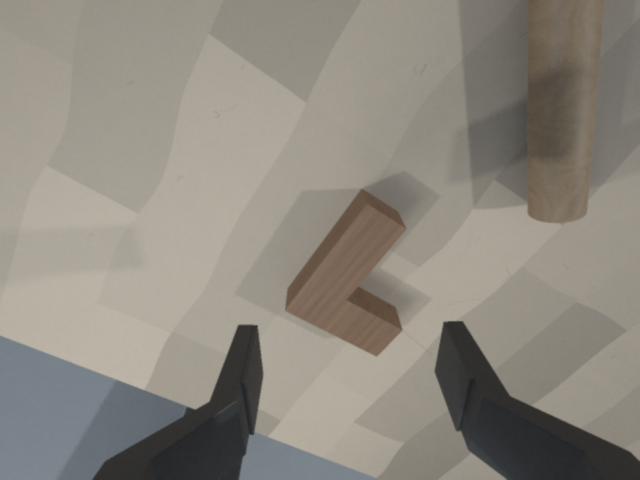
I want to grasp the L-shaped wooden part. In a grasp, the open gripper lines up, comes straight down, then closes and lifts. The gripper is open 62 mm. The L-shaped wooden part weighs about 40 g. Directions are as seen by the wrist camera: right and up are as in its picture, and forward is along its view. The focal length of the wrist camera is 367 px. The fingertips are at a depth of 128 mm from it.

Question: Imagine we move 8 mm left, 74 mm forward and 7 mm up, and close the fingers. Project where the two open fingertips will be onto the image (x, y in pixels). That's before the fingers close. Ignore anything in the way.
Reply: (267, 296) and (380, 294)

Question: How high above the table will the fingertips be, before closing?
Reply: 24 mm

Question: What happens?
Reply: The fingers miss it, and close on air.

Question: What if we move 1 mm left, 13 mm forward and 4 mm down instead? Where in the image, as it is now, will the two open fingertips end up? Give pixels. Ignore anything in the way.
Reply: (264, 349) and (425, 346)

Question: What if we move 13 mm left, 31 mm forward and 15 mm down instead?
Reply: (243, 363) and (386, 360)

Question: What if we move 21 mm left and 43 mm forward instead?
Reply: (229, 322) and (362, 320)

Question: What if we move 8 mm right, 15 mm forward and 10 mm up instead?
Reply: (287, 314) and (446, 311)

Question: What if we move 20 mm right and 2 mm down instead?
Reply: (317, 356) and (494, 352)

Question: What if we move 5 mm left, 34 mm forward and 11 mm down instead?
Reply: (262, 352) and (402, 349)

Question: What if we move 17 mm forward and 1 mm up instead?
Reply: (267, 335) and (424, 332)
